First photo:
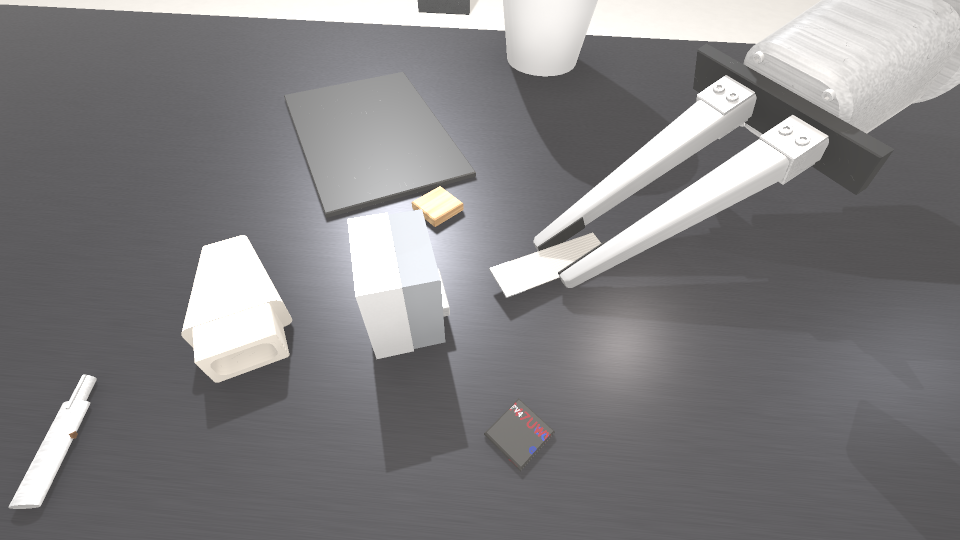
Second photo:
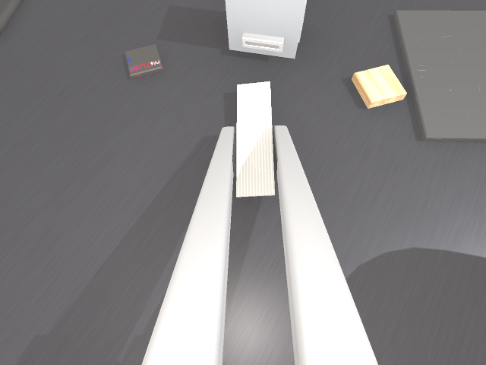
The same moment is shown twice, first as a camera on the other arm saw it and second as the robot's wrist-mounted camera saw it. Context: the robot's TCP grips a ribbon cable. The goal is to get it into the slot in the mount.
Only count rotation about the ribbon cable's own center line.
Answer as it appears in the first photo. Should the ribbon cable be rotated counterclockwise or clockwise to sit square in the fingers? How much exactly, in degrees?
counterclockwise, 6 degrees
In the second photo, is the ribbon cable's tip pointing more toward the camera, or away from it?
away
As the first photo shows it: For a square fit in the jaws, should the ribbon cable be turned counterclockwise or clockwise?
counterclockwise
